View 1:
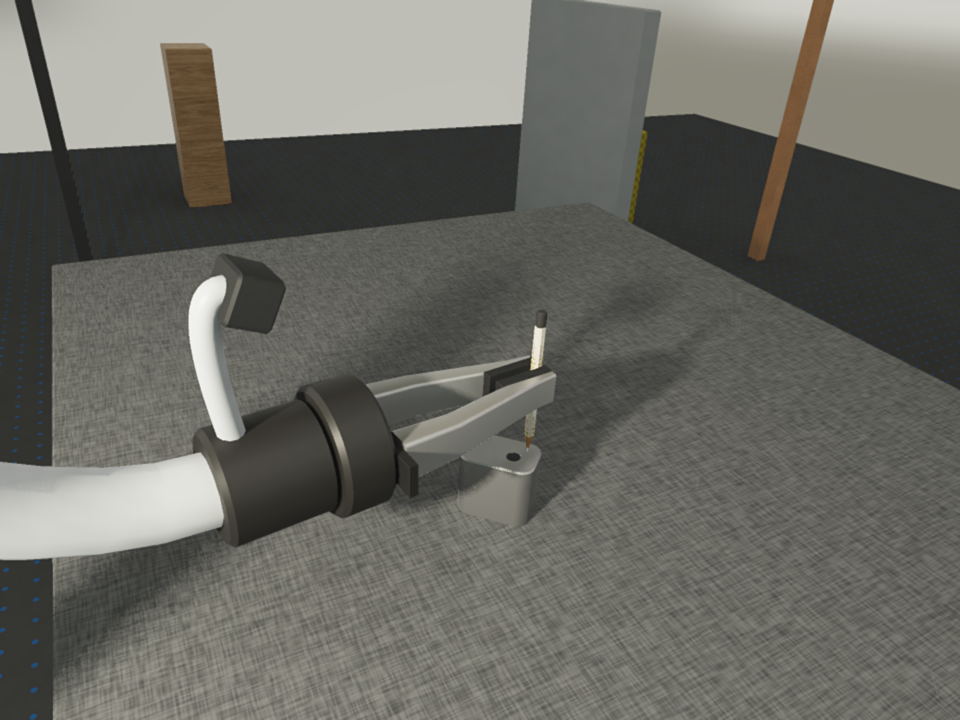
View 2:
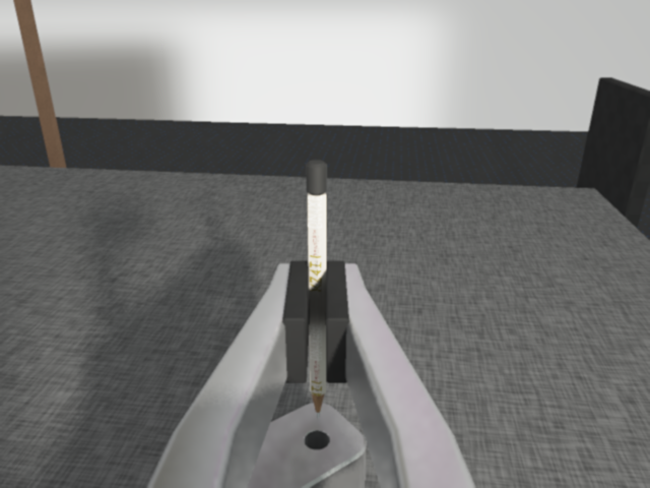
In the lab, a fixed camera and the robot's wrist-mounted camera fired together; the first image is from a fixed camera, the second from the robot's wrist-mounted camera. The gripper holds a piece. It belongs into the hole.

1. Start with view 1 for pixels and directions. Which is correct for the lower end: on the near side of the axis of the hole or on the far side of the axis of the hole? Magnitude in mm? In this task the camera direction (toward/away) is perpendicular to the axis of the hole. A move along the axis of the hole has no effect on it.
Far side, 7.9 mm

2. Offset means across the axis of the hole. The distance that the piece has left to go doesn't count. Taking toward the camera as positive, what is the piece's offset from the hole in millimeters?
-7.9 mm

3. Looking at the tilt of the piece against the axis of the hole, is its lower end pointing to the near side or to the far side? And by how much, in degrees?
0.0°

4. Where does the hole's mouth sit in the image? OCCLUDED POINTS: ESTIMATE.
(513,456)

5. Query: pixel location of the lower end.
(527,451)

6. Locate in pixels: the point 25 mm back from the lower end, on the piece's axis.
(530,422)

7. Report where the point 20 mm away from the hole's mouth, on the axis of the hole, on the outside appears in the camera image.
(515,433)

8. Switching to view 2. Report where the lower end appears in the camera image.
(318,417)

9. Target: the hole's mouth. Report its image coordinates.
(316,439)

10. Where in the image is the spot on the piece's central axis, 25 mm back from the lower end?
(317,370)

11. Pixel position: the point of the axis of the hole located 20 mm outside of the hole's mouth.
(316,400)

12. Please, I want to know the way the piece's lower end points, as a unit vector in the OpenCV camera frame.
[0.00, 0.91, 0.41]

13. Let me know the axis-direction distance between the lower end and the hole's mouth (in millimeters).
0.1 mm

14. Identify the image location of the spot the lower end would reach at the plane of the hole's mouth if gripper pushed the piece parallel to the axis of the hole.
(318,417)

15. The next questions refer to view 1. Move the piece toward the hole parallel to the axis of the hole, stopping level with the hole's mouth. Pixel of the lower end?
(527,451)
